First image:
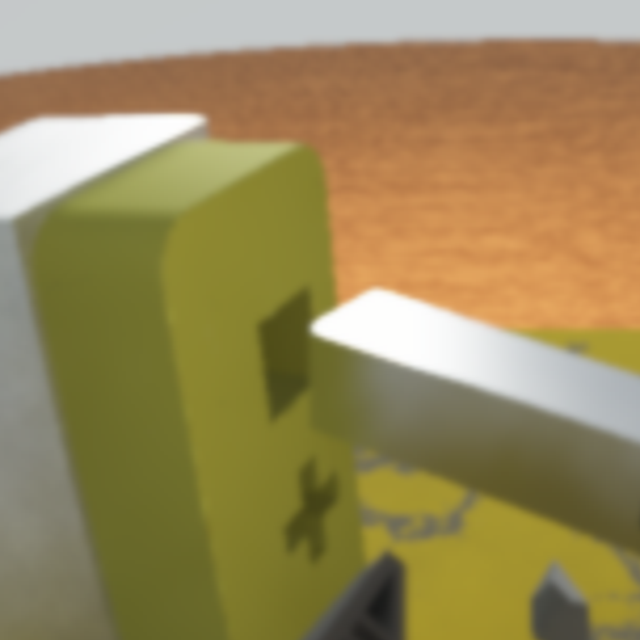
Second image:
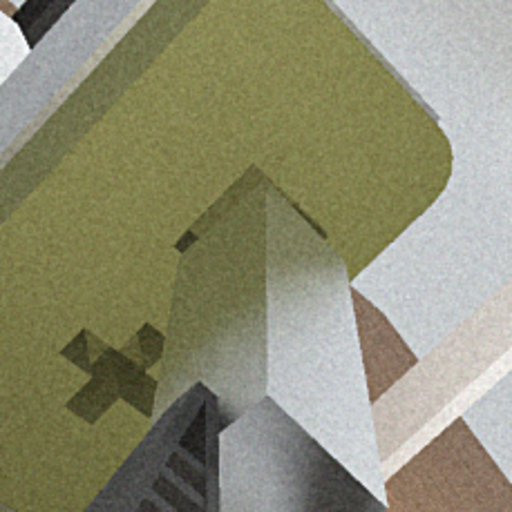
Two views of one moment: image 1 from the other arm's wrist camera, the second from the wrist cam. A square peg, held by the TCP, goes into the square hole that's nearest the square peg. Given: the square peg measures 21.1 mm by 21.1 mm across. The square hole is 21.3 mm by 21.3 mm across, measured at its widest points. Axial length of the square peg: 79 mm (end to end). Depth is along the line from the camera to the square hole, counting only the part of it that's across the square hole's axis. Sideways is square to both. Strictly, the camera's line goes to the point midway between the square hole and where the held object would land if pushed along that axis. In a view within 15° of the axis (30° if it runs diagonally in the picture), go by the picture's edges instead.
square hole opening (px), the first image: (292, 353)
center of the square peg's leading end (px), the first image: (342, 359)
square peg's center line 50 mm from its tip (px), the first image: (574, 440)
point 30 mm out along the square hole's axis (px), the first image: (431, 370)
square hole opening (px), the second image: (252, 242)
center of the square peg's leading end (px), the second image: (262, 258)
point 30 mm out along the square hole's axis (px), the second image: (286, 312)
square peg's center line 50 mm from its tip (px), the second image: (262, 388)
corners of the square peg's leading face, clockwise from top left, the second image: (179, 256), (265, 178), (345, 261), (259, 333)
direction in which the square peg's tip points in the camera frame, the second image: [0.00, -0.47, 0.88]
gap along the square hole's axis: 12 mm
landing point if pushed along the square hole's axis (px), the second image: (249, 232)
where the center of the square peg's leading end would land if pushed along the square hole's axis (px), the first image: (287, 352)
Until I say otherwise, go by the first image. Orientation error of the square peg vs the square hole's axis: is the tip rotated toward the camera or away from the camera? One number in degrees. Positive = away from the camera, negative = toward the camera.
6.0
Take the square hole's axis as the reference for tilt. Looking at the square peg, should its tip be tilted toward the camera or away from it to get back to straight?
toward
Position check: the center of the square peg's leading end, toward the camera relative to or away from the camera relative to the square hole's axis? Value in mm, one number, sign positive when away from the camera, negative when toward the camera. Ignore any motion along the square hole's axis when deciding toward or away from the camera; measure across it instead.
-2
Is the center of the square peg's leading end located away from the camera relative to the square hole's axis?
no
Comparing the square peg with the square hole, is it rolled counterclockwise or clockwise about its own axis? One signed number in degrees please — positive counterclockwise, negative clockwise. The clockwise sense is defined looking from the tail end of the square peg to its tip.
-1.5
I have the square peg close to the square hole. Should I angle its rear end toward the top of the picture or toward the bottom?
Top
